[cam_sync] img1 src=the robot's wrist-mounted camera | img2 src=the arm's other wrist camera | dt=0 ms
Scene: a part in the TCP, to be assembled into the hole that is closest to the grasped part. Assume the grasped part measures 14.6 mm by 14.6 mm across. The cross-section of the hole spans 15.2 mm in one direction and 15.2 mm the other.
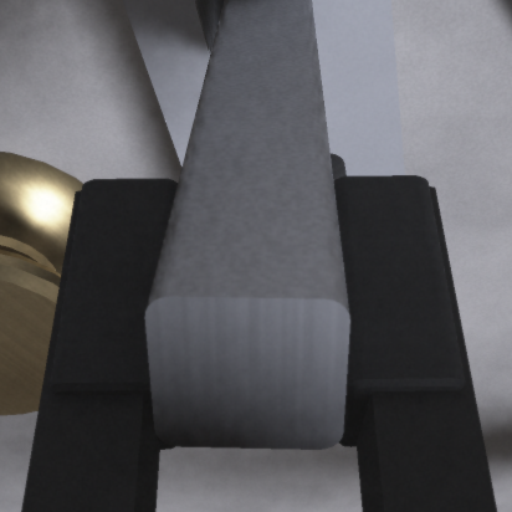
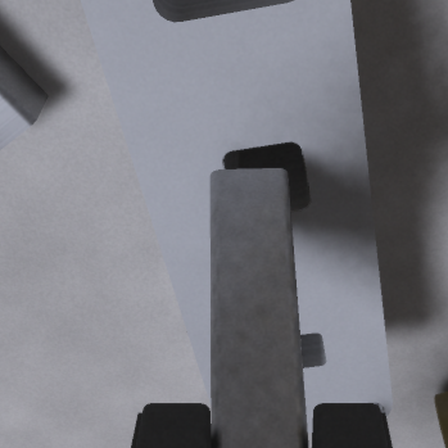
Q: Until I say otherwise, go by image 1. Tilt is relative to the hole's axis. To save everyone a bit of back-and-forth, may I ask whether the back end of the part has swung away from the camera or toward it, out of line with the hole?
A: Toward
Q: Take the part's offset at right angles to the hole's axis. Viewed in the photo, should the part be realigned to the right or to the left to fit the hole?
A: Left
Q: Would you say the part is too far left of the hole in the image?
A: No
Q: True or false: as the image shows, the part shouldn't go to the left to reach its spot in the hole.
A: False
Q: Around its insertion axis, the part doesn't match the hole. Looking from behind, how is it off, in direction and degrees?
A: Clockwise by 10°
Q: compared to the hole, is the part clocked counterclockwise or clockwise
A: clockwise
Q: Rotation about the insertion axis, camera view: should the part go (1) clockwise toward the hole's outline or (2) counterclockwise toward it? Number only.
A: 2
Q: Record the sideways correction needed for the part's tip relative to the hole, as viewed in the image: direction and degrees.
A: Left, 2°
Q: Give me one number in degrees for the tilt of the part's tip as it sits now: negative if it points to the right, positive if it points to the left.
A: -2°
